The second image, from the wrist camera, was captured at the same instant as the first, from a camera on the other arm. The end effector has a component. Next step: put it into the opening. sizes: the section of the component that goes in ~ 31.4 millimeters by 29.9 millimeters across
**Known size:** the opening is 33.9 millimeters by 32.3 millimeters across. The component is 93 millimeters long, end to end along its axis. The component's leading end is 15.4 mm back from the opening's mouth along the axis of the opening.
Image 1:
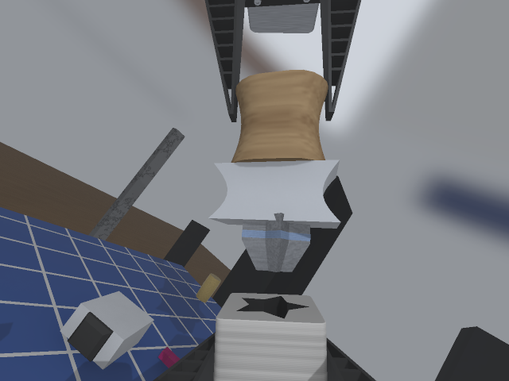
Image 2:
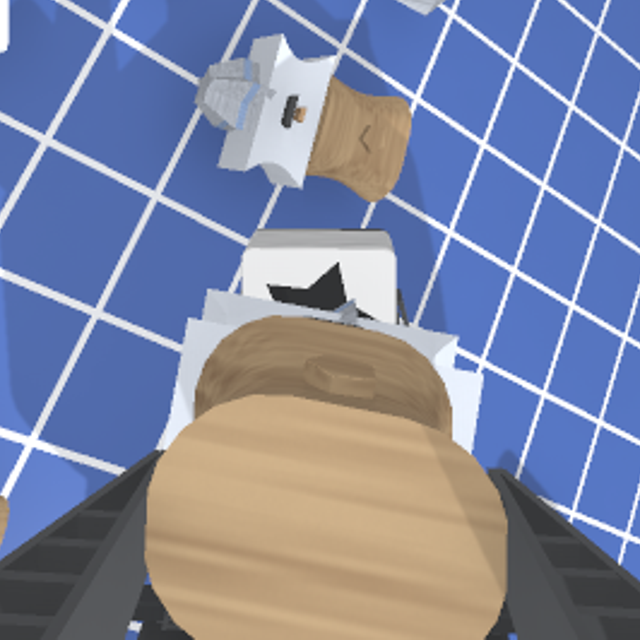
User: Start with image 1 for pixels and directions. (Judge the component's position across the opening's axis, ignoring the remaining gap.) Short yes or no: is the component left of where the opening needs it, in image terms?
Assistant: No

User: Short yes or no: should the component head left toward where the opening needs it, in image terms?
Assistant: Yes

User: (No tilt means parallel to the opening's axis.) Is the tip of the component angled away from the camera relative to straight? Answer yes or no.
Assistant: no

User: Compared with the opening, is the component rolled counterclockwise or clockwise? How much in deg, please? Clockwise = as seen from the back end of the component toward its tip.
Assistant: Clockwise, 10°

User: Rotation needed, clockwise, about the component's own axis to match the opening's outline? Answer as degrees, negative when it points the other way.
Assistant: -10

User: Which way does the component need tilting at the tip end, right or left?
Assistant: Right

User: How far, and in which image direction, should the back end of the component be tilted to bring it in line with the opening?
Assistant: 2° to the left
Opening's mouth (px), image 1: [270, 305]
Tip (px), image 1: [273, 270]
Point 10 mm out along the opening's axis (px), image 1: [270, 282]
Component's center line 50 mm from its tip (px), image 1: [277, 167]
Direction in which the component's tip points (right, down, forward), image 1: [-0.06, 0.97, -0.23]
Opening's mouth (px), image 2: [318, 322]
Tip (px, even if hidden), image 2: [321, 344]
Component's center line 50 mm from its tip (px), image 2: [322, 419]
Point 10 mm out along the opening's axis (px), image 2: [317, 335]
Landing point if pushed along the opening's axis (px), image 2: [322, 323]
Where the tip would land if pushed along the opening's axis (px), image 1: [272, 305]

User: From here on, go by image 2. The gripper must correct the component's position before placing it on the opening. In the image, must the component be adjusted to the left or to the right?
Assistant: To the left

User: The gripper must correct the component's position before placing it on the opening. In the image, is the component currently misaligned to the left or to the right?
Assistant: To the right

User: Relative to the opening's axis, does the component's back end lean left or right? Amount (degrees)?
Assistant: Right, 1°

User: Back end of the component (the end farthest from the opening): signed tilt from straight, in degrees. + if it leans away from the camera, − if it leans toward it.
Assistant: -5°

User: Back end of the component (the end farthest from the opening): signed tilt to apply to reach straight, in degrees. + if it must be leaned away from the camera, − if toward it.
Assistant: 5°
